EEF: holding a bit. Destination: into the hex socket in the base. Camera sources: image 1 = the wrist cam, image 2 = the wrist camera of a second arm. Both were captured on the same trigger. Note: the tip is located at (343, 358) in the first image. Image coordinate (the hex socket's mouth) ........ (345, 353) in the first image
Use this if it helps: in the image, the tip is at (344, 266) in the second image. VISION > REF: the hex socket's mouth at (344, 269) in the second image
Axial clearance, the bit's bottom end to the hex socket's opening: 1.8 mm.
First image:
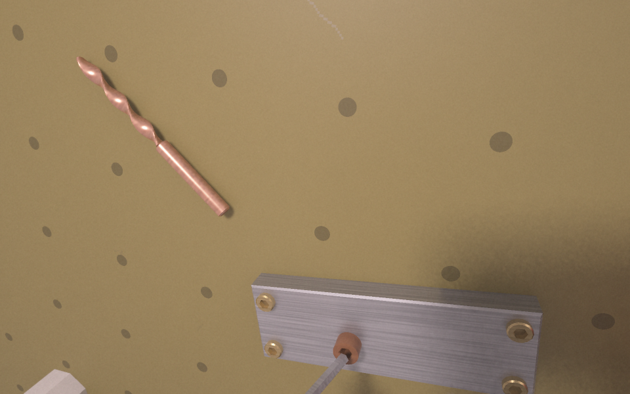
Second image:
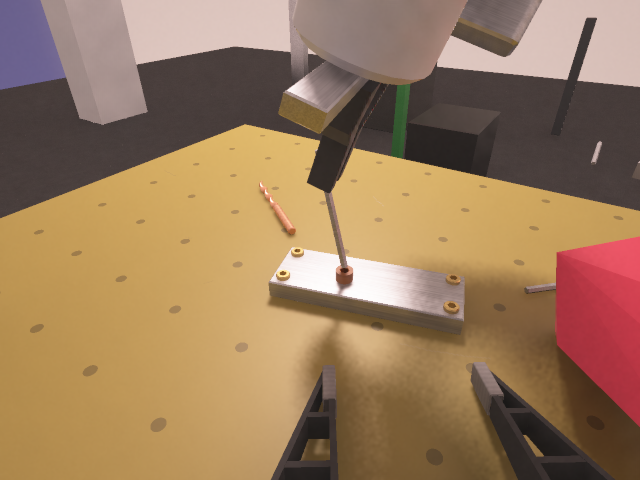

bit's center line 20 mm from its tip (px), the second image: (335, 227)
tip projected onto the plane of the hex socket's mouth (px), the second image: (344, 269)
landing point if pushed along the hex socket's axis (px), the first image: (345, 353)

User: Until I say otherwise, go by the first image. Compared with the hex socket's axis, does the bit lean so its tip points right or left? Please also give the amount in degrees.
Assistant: 16.3 degrees right

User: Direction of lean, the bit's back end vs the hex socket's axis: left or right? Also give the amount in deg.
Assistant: 16.3 degrees left

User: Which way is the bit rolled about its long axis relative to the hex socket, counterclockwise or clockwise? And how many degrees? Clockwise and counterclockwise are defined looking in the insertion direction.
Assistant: Unclear from this view: probably between 22.0 degrees clockwise and 6.0 degrees counterclockwise. I'd look again from closer, or from another side.

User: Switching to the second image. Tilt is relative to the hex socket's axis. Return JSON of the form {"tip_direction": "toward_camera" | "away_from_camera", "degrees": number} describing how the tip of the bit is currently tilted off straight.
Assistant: {"tip_direction": "toward_camera", "degrees": 10.3}

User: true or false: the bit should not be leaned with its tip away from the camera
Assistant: false
